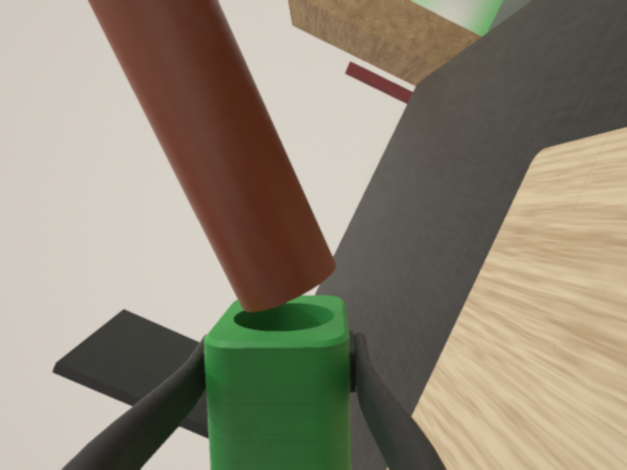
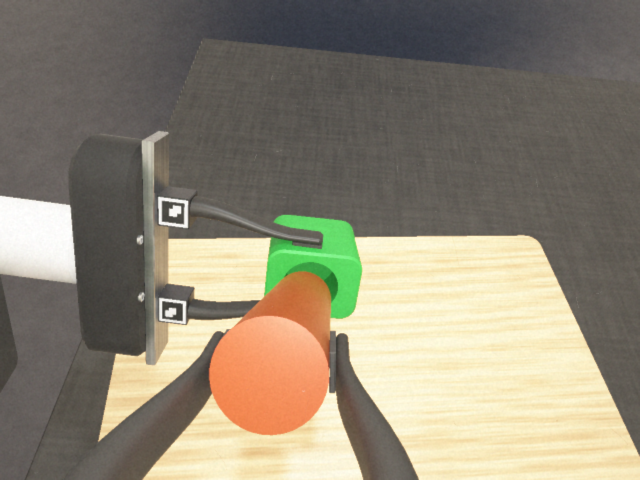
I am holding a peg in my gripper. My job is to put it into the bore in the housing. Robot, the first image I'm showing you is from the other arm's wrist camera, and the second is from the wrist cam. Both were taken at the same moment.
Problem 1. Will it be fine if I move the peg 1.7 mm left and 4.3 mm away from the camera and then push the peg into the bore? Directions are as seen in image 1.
No. Tilt the peg's rear end 23 deg right and 4 deg away from the camera, pivoting on its tip. Then make that move, and guide it straight in.

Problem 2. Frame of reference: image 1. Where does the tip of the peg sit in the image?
(289, 284)

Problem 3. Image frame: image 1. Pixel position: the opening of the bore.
(284, 315)

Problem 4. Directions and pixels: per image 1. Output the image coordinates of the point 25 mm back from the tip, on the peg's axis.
(252, 207)

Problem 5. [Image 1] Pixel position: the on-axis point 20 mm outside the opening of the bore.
(282, 250)

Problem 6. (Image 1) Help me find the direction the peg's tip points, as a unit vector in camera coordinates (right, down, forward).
[0.40, 0.89, 0.20]

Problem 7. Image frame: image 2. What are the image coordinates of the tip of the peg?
(302, 300)

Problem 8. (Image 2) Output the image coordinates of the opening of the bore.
(309, 287)

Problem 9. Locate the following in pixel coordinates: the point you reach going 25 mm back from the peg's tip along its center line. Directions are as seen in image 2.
(298, 308)

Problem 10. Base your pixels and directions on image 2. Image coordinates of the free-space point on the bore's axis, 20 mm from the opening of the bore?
(310, 307)

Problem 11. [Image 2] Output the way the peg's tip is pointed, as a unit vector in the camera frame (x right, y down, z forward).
[0.03, -0.02, 1.00]

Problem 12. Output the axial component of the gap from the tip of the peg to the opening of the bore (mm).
10.6

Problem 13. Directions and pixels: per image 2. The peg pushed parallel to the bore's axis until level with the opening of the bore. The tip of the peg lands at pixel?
(302, 290)

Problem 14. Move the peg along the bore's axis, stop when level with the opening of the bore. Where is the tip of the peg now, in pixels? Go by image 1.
(290, 319)

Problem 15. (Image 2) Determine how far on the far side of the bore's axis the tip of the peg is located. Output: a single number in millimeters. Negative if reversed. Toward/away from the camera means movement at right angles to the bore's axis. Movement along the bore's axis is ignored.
1.6

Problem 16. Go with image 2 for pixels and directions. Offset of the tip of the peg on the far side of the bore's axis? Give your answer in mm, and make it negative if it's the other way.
1.6
